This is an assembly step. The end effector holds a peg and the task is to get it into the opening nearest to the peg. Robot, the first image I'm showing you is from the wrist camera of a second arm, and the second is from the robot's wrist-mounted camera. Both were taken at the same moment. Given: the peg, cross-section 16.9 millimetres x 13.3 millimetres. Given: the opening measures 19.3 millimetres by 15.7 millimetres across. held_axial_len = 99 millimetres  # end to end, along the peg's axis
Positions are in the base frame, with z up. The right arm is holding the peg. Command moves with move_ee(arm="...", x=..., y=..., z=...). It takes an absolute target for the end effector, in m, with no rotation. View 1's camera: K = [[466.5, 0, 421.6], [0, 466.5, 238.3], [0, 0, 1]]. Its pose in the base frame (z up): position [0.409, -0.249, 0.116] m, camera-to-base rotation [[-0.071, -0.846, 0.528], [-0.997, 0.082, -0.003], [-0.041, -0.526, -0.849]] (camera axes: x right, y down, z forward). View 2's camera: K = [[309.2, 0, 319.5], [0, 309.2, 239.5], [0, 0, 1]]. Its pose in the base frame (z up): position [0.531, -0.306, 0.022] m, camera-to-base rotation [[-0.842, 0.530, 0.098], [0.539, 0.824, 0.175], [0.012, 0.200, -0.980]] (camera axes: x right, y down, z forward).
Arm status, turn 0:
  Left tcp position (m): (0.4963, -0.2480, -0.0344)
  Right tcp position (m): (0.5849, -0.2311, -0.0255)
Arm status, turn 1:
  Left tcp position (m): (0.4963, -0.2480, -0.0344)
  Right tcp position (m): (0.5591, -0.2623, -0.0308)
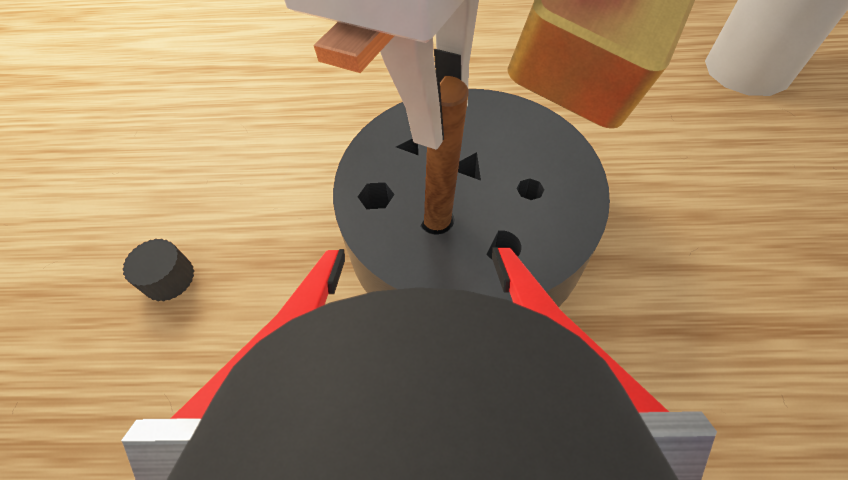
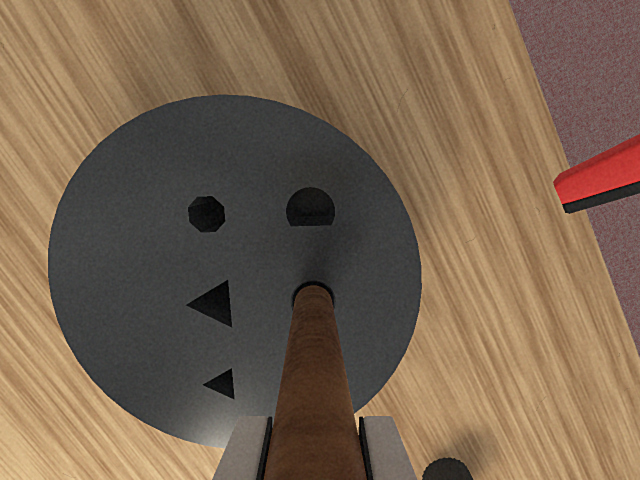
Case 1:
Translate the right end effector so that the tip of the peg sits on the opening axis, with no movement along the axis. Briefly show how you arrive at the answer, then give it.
Now at (0.5591, -0.2623, -0.0308)
Move by (0.0002, 0.0001, 0.0000)
x: 0.5591 + 0.0002 = 0.5593
y: -0.2623 + 0.0001 = -0.2622
z: -0.0308 + 0.0000 = -0.0308
Answer: move_ee(arm="right", x=0.5593, y=-0.2622, z=-0.0308)
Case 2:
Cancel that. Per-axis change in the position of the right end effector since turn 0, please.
(-0.0258, -0.0312, -0.0053)
